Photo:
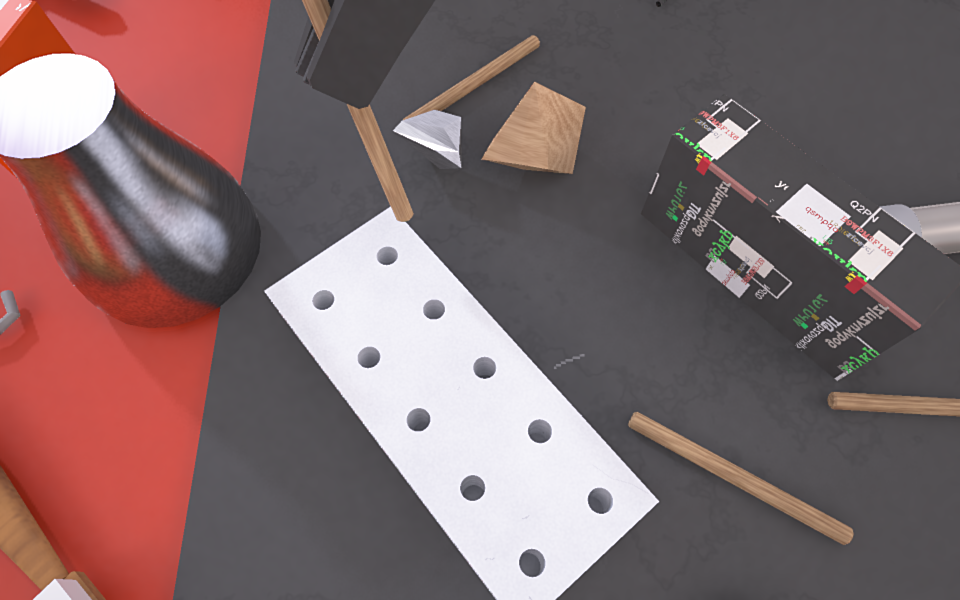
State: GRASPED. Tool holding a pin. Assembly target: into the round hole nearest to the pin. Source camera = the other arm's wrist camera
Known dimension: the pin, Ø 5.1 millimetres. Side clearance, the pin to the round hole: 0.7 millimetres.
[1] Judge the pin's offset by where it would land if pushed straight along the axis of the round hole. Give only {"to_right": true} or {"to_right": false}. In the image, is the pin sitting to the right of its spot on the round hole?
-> {"to_right": true}

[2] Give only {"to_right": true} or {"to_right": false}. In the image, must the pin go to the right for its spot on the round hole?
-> {"to_right": false}

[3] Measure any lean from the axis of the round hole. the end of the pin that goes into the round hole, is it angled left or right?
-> right

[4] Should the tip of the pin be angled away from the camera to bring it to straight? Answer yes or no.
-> yes

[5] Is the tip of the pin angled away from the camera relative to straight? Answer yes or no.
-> no

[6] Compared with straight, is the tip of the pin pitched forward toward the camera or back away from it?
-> The tip is pitched forward toward the camera.

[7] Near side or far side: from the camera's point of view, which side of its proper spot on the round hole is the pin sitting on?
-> Far side

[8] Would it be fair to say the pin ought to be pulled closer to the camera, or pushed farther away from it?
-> pulled
